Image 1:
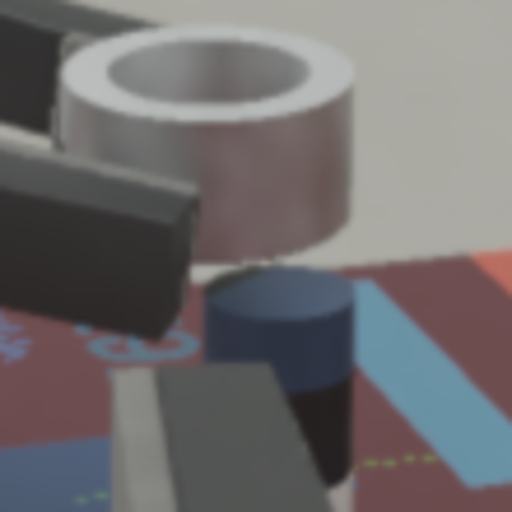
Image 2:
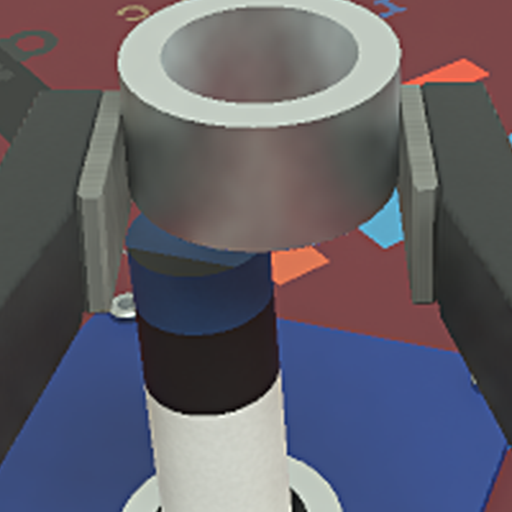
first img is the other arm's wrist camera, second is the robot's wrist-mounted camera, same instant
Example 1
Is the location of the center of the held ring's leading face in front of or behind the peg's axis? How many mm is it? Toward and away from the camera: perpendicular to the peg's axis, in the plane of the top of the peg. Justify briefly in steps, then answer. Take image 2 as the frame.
Image 2: lower end at (264, 173), peg at (197, 232)
Image 1: lower end at (208, 211), peg at (279, 291)
Let g be the gap along the axis, d the offset away from image 2's camera, and s the offset to the right in image 2
s ≈ 7.7 mm
In image 2 it looks 5.3 mm out along the axis: 0.81 g + 0.58 d - 0.01 s = 5.3
In image 1 it looks -7.0 mm across the axis (right is positive): 0.98 d - 0.19 s = -7.0
Solving: g = 10.7 mm, d = -5.6 mm
So: 5.6 mm in front
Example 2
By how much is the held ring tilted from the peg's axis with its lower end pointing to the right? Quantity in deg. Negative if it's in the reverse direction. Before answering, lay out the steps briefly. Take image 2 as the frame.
Lower end at (264, 173)
10 mm back along its center line: (261, 91)
If it were straight, that would be at (258, 92)
The difference has a component of 3.6 px to the right
At about 9.88 px/mm, that's 3.6 / 9.88 = 0.4 mm
Its rear end leans asin(0.4 / 10) = 2° that way, so its lower end points to the left
So: -2
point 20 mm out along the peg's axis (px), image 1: (281, 102)
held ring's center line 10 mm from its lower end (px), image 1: (208, 116)
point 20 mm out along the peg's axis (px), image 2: (181, 77)
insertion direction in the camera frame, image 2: [0.02, 0.87, 0.50]
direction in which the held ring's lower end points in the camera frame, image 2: [-0.01, 0.87, 0.49]
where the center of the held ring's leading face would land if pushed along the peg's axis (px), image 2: (271, 256)
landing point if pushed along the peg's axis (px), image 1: (208, 313)
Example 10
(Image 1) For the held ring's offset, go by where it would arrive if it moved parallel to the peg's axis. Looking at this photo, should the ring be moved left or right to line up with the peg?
It should be moved right.
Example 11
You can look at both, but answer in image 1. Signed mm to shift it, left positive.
-7.1 mm
